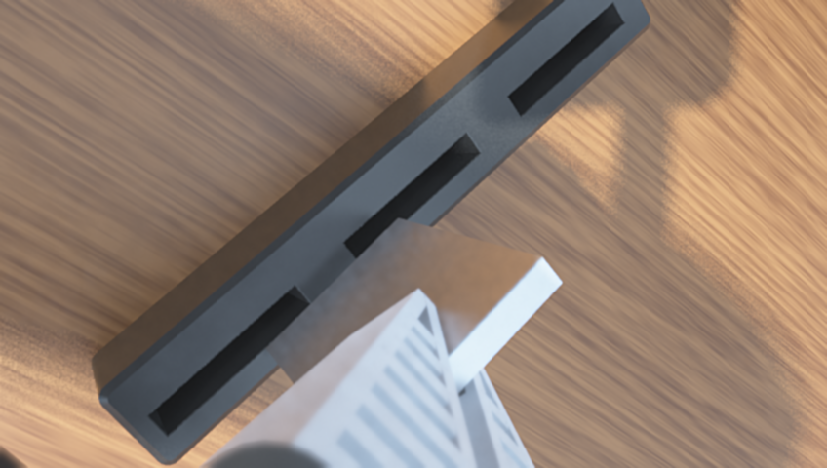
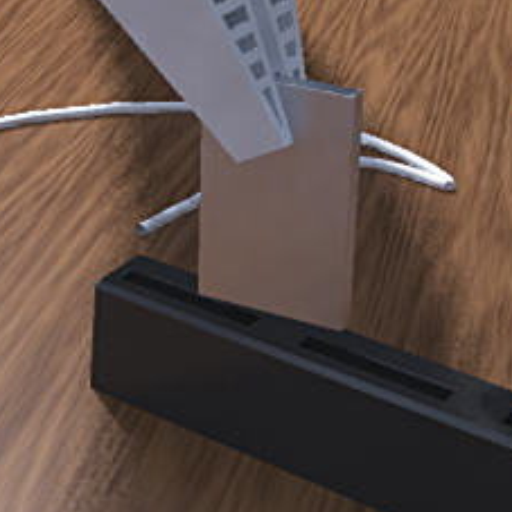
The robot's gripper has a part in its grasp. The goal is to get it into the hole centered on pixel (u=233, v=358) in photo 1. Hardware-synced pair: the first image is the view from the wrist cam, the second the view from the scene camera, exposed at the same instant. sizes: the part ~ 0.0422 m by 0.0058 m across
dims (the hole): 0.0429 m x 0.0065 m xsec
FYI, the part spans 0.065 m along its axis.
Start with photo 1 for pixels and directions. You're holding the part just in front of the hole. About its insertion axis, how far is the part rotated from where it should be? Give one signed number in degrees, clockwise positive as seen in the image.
-4°
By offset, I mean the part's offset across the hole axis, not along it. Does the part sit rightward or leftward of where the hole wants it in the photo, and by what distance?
Rightward, 23.4 mm
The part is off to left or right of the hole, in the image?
Right
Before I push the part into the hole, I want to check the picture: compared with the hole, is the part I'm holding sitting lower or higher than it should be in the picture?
higher
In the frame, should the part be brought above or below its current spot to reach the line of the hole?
Below
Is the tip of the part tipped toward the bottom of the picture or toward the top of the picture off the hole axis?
Up
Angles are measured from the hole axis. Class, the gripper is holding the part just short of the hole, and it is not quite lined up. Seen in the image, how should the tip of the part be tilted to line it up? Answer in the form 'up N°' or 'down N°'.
down 2°
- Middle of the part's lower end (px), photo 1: (341, 290)
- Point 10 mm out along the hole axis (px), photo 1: (243, 368)
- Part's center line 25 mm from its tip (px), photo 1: (377, 312)
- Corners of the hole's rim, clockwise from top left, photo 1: (148, 416), (295, 285), (312, 305), (167, 435)
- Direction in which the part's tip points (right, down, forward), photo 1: [-0.37, -0.11, 0.92]
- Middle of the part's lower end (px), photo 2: (272, 308)
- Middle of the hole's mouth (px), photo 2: (188, 296)
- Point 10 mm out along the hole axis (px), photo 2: (191, 265)
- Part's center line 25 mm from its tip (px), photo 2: (275, 223)
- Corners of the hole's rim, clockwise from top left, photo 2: (119, 277), (132, 269), (260, 317), (248, 326)
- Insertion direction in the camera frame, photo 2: [-0.06, 0.91, 0.42]
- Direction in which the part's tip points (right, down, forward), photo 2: [-0.01, 0.92, 0.38]
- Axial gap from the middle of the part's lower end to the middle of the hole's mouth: 7.8 mm
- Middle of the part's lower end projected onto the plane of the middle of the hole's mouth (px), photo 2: (269, 333)
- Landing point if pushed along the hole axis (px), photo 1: (330, 285)
